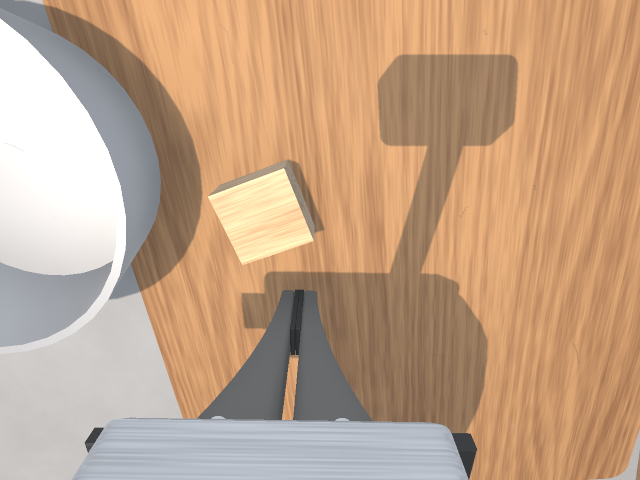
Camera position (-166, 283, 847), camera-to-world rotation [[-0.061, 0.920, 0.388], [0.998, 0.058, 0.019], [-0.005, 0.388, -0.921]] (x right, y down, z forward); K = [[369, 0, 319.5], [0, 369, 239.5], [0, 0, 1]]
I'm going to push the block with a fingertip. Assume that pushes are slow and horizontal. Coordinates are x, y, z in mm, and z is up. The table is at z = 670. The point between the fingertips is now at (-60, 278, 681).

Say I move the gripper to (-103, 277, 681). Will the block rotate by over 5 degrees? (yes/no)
yes
